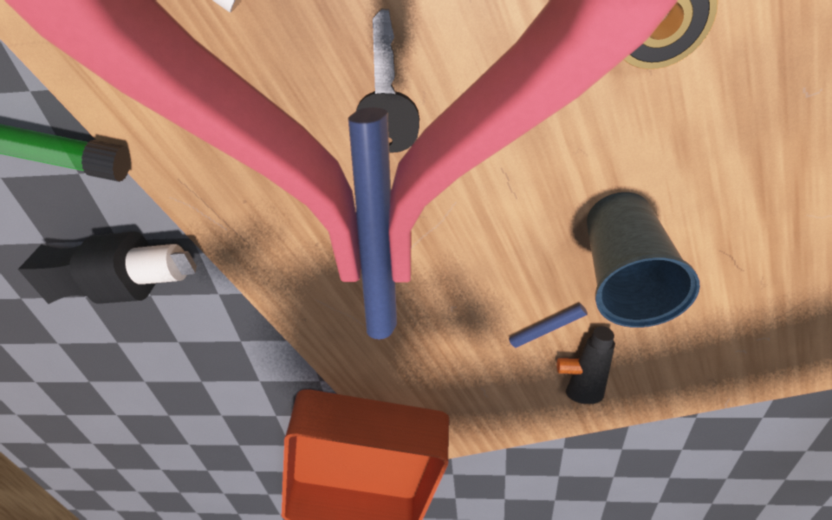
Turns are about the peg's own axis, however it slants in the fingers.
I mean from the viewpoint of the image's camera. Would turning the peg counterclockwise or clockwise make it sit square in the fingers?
counterclockwise

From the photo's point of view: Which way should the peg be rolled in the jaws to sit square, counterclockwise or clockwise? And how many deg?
counterclockwise, 19.0°

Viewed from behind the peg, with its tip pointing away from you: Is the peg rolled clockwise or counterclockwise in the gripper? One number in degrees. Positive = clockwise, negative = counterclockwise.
19.0

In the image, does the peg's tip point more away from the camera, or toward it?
away
